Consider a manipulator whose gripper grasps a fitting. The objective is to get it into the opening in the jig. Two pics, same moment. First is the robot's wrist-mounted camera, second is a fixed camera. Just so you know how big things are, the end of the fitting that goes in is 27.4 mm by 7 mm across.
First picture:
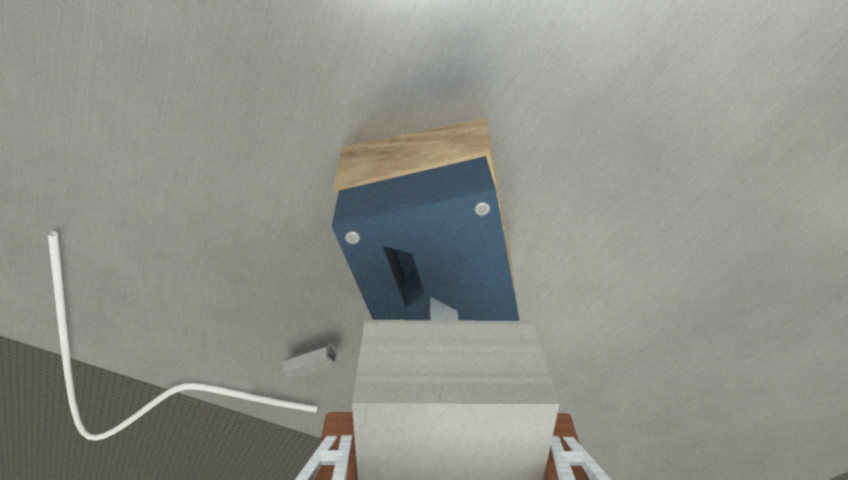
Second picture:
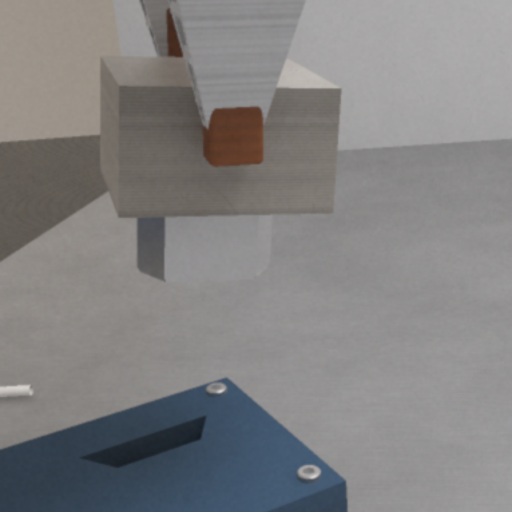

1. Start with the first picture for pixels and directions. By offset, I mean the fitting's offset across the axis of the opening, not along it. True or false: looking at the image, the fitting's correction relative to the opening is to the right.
False
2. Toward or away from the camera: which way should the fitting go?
Away from the camera
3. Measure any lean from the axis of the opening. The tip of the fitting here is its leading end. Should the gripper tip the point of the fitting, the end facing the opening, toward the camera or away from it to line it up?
Toward the camera
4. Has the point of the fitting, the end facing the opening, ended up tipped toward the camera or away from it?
Away from it
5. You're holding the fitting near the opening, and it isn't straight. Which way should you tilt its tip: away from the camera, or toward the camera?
toward
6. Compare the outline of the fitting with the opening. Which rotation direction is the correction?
Counterclockwise
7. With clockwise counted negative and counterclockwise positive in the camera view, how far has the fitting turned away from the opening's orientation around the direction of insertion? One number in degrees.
-14.9°
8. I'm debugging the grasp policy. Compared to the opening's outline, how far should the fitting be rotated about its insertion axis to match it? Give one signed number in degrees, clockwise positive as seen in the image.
-14.9°
